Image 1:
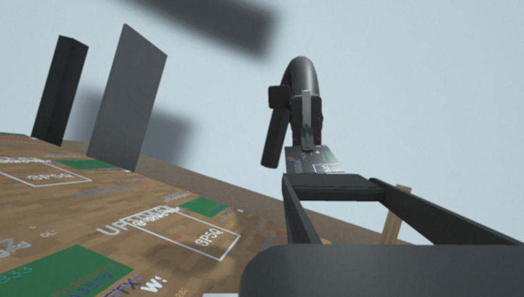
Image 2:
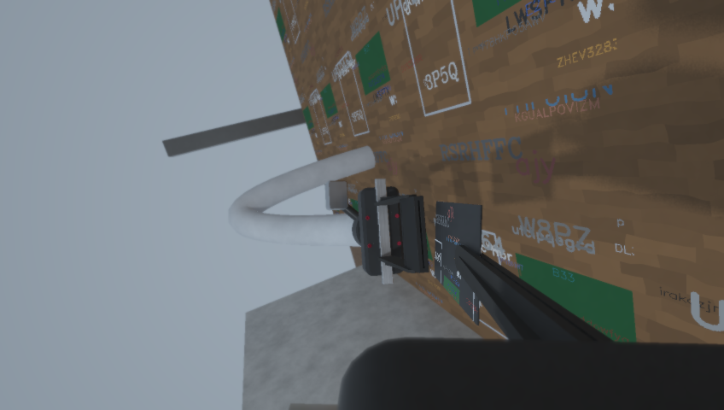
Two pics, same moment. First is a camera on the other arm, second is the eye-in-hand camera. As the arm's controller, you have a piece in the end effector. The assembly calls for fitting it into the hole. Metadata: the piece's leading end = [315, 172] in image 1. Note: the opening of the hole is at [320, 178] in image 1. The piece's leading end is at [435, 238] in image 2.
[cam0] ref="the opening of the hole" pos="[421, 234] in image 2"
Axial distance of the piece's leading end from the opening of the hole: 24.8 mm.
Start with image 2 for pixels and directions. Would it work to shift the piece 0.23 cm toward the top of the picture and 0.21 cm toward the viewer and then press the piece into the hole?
Not yet. Swing the piece's tail end 6 deg toward the top of the picture and 9 deg away from the viewer, pivoting on its tip. Roll it 5 deg anticlockwise, as seen from its tail end. Then make that move, and slide it straight in.
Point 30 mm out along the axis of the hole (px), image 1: [311, 169]
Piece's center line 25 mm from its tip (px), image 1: [311, 163]
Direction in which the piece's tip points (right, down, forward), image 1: [-0.07, 0.30, -0.95]
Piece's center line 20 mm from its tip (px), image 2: [442, 242]
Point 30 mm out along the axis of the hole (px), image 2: [436, 235]
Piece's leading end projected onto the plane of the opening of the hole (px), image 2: [423, 237]
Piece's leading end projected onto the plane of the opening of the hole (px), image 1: [323, 180]
